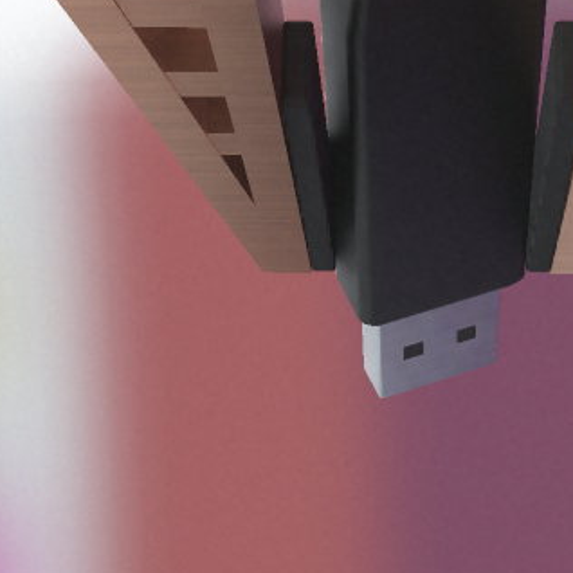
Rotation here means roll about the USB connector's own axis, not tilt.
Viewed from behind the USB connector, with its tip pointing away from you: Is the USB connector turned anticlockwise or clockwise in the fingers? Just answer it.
Anticlockwise
